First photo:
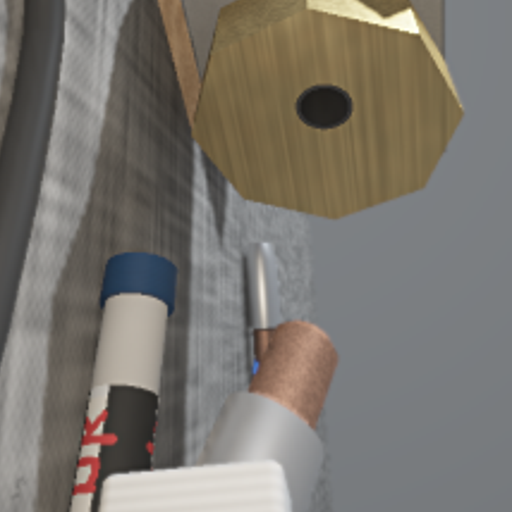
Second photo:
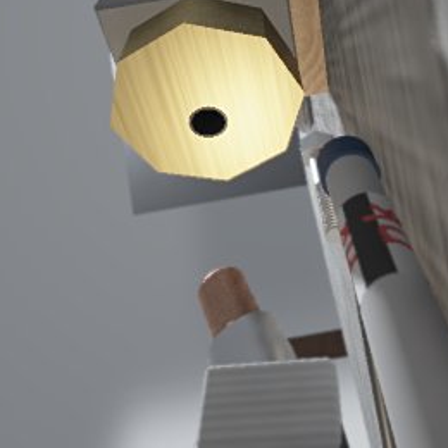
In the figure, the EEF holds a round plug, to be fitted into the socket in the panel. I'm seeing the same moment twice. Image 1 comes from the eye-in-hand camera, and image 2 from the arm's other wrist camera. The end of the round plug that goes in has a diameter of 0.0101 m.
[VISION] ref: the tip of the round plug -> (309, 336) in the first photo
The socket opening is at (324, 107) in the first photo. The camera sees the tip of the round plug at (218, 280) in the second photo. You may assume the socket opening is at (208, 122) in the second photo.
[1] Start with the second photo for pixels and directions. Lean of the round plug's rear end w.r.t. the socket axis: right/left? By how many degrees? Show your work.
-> Tip at (218, 280)
10 mm back along its center line: (235, 321)
If it were straight, that would be at (216, 328)
The difference has a component of 18.6 px right
At about 5.15 px/mm, that's 18.6 / 5.15 = 3.6 mm
Its rear end leans asin(3.6 / 10) = 21° that way, so its tip points left
So: 21° right
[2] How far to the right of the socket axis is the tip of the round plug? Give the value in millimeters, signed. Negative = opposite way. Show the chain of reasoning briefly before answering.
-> Tip at (218, 280), socket at (208, 122)
Gap along the axis ≈ 54.7 mm
Pushed straight in, it lands at (223, 118)
Its miss has a component of 15.2 px right
Scale that way ≈ 3.15 px/mm
Offset = 15.2 / 3.15 = 4.8 mm
So: 4.8
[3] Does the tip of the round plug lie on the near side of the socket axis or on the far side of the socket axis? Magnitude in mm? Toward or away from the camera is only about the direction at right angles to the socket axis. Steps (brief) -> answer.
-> The second photo: tip at (218, 280), socket at (208, 122)
The first photo: tip at (309, 336), socket at (324, 107)
Let g be the gap along the axis, d the offset away from the second photo's camera, and s the offset to the right in the second photo
s ≈ 4.8 mm
In the second photo it looks 32.9 mm out along the axis: 0.63 g + 0.78 d - 0.02 s = 32.9
In the first photo it looks 34.2 mm out along the axis: 0.62 g - 0.77 d - 0.17 s = 34.2
Solving: g = 54.4 mm, d = -1.7 mm
So: 1.7 mm to the near side
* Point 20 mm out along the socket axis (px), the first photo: (329, 170)
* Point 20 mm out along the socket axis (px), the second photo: (204, 167)
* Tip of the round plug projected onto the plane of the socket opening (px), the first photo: (301, 110)
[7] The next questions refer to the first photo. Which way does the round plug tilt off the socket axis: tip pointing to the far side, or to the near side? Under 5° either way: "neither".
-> neither
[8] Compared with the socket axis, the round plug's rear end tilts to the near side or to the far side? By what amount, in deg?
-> 1° to the far side
